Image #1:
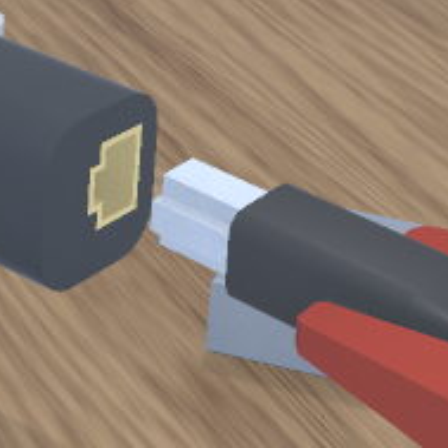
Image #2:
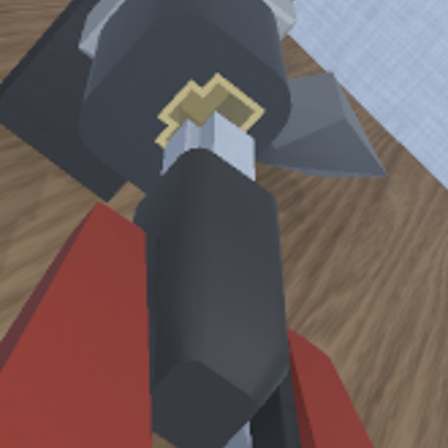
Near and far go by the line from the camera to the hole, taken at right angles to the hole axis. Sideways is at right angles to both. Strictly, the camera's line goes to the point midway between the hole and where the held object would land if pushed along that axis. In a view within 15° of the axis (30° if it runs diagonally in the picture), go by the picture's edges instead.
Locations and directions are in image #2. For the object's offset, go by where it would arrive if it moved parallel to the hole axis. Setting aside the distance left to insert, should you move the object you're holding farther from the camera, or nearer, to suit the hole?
Farther
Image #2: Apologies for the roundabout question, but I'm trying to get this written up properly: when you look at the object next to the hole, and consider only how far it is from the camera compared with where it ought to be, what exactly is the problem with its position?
It's too close to the camera
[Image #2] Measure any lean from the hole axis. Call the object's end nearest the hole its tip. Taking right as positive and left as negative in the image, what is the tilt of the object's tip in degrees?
2°
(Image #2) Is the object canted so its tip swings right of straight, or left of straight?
Right
